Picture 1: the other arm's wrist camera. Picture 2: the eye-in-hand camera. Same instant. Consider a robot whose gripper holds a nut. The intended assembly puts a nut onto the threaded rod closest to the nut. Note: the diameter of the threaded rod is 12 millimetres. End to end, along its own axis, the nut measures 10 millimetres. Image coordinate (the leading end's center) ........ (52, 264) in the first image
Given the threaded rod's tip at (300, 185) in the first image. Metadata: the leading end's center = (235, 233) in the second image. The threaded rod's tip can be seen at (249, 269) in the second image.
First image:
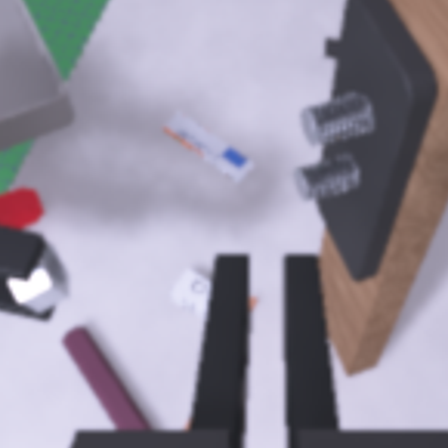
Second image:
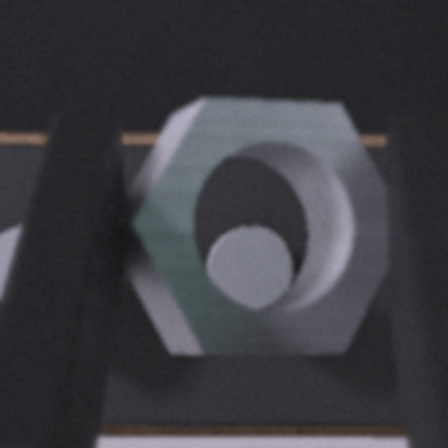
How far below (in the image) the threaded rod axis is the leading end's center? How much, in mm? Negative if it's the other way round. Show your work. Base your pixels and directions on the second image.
Leading end at (235, 233), threaded rod at (249, 269)
Gap along the axis ≈ 80.4 mm
Pushed straight on, it lands at (243, 258)
Its miss has a component of 10.2 px toward the top of the picture
Scale that way ≈ 7.44 px/mm
Offset = 10.2 / 7.44 = 1.4 mm
Answer: -1.4
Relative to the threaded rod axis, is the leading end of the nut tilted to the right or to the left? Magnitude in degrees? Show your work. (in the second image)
Leading end at (235, 233)
10 mm back along its center line: (273, 225)
If it were straight, that would be at (233, 227)
The difference has a component of 39.9 px to the right
At about 13.07 px/mm, that's 39.9 / 13.07 = 3.1 mm
Its back end leans asin(3.1 / 10) = 18° that way, so its leading end points to the left
Answer: left, 18°
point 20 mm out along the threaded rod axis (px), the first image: (242, 203)
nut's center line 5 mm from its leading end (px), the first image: (37, 271)
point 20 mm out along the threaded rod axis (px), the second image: (249, 265)
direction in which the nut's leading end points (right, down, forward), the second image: [-0.31, 0.20, 0.93]
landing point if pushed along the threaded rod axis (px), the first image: (302, 187)
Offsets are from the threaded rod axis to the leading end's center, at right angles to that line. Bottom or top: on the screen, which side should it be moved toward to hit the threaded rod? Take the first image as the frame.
top
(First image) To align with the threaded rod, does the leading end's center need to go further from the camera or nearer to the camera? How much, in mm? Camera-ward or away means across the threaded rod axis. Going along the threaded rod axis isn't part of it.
further, 1.4 mm
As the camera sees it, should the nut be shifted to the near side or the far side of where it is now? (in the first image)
the far side
